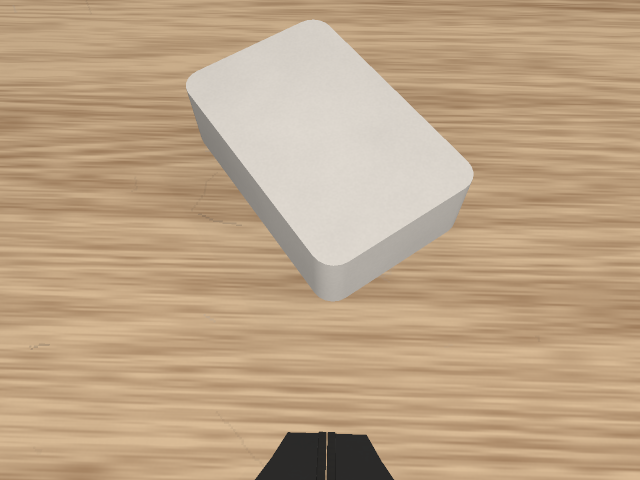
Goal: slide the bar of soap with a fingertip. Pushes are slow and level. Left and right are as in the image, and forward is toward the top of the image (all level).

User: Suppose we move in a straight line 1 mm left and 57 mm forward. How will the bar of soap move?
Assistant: It slides along with almost no turn.

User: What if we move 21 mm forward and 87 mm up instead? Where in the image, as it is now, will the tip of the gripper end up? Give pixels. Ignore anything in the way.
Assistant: [328, 95]

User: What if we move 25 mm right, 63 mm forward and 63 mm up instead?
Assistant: [469, 15]

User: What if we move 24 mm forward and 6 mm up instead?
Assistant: [326, 337]

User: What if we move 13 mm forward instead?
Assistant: [326, 391]

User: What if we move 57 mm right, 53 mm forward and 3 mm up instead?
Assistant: [543, 234]
